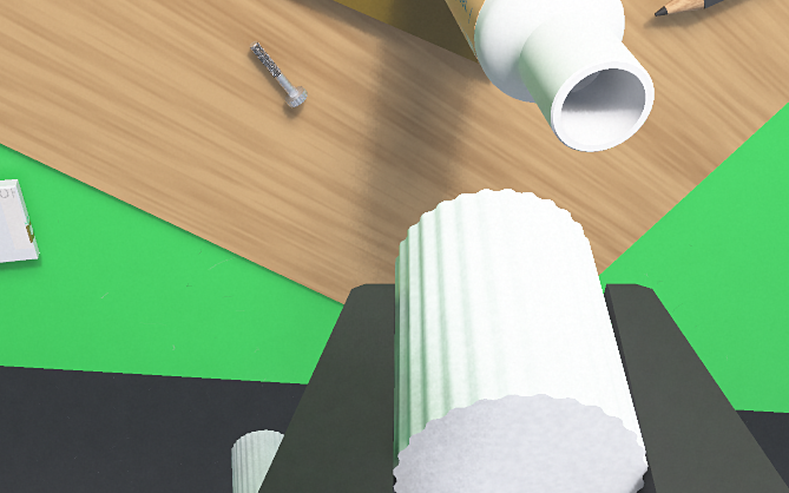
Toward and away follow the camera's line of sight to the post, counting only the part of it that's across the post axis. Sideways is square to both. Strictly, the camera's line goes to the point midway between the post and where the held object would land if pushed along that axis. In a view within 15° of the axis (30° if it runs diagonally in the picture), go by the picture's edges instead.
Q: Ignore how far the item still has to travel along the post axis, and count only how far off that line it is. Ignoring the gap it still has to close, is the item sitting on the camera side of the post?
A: Yes

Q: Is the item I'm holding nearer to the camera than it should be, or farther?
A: It's nearer than it should be.

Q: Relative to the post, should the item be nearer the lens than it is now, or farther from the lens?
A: Farther

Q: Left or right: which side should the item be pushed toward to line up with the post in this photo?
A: right

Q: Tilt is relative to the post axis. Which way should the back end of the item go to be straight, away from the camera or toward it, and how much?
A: Away from the camera, 5 degrees.

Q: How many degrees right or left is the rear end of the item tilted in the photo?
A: 9° left.

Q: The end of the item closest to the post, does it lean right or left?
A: It leans right.

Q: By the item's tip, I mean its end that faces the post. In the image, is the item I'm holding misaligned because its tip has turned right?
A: Yes
